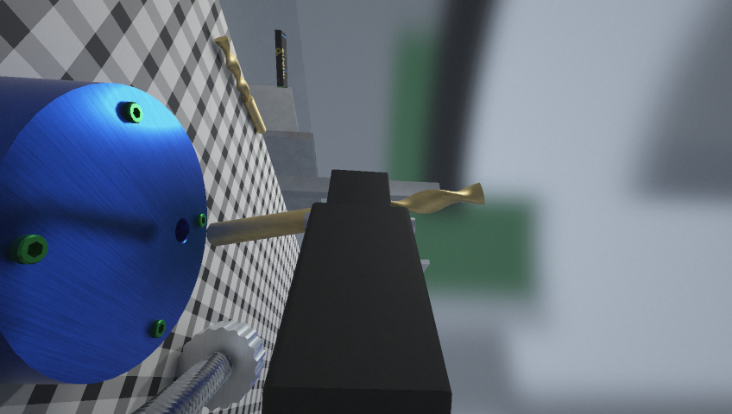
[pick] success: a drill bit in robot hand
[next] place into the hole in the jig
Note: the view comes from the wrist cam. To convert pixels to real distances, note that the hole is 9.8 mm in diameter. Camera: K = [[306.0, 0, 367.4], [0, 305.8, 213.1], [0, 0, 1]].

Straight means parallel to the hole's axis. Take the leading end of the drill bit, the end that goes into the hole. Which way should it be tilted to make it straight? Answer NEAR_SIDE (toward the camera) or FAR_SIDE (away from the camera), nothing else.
NEAR_SIDE
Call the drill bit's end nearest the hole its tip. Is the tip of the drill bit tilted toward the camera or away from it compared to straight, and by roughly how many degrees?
Away from the camera, 4°
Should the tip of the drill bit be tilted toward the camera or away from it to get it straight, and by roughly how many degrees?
Toward the camera, 4°
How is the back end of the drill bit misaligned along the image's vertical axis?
Tilted up
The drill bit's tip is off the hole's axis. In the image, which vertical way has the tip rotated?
Down
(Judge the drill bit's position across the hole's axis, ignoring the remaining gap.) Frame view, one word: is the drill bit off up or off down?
down
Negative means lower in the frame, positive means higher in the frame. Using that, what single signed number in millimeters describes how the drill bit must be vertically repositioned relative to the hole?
+1.4 mm
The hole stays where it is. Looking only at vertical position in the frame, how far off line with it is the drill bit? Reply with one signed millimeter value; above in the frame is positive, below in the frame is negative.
-1.4 mm
